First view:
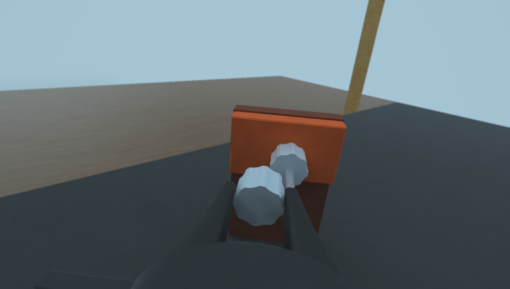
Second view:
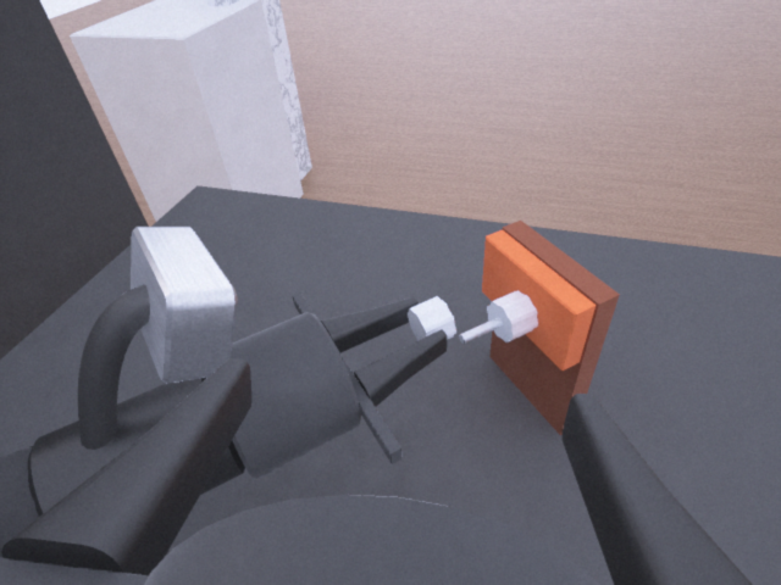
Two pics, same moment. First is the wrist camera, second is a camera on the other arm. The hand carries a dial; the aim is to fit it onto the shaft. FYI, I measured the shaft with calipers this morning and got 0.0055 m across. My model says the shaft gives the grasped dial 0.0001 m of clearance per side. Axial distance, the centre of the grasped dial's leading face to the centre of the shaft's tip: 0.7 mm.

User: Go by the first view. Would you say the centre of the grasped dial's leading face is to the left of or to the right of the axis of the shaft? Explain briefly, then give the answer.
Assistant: Leading end at [261, 184], shaft at [290, 194]
Gap along the axis ≈ 0.7 mm
Pushed straight on, it lands at [261, 184]
Its miss has a component of 29.0 px left
Scale that way ≈ 1.84 px/mm
Offset = 29.0 / 1.84 = 15.8 mm
Answer: left
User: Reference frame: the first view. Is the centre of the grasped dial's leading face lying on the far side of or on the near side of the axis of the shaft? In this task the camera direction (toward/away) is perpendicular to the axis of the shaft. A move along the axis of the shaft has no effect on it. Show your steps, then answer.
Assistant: The first view: leading end at [261, 184], shaft at [290, 194]
The second view: leading end at [445, 316], shaft at [461, 339]
Let g be the gap along the axis, d the offset away from the first view's camera, and s the offset to the right in the first view
s ≈ -15.7 mm
In the first view it looks -5.4 mm out along the axis: 0.58 g + 0.81 d + 0.08 s = -5.4
In the second view it looks 3.0 mm out along the axis: 0.92 g + 0.29 d - 0.25 s = 3.0
Solving: g = 0.8 mm, d = -5.7 mm
Answer: near side
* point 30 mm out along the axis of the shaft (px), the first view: [292, 235]
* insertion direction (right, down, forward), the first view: [0.11, -0.39, 0.91]
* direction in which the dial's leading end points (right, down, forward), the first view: [0.13, -0.43, 0.89]
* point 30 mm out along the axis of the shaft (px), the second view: [414, 360]
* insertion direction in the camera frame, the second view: [0.88, -0.36, 0.30]
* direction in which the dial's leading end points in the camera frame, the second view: [0.89, -0.38, 0.26]
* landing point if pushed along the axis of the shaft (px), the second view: [446, 316]
